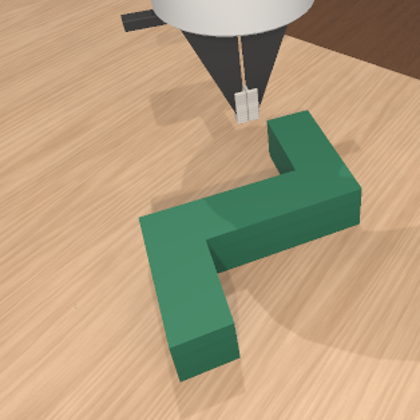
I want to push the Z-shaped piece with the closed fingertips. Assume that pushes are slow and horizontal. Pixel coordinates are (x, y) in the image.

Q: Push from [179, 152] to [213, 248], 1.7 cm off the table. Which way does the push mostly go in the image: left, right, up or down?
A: down

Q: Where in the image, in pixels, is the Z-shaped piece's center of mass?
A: [255, 221]

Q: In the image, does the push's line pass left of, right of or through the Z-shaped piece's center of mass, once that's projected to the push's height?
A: Left of it

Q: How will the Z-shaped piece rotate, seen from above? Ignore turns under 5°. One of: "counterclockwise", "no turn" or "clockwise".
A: counterclockwise
